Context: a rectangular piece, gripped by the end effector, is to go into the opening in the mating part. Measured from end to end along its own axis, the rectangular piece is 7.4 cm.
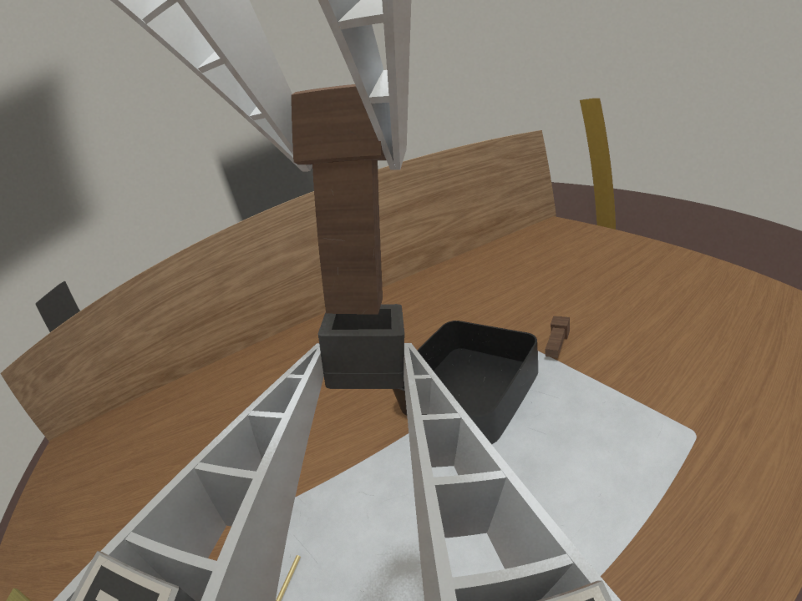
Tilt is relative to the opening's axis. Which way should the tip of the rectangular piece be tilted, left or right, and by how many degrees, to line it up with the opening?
Left, 2 degrees

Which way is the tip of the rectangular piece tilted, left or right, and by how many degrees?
Right, 2 degrees

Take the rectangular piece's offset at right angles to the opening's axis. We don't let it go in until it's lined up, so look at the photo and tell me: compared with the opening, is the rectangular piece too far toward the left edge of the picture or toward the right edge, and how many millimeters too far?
Toward the left edge, 2.5 mm

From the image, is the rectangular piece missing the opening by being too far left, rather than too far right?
Yes

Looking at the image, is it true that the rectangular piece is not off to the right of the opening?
Yes

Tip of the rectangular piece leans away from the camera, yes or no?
No

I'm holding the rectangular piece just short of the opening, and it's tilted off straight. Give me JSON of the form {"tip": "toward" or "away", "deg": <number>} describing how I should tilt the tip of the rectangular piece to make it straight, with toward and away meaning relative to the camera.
{"tip": "away", "deg": 2}

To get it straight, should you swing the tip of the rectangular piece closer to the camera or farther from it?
farther

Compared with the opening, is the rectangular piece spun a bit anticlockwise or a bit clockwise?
clockwise

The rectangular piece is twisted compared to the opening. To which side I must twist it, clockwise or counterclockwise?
Counterclockwise

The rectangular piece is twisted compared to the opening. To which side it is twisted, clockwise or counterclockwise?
Clockwise

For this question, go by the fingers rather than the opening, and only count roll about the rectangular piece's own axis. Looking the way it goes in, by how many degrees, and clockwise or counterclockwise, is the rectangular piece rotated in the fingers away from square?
It's rotated 13° counterclockwise away from square.
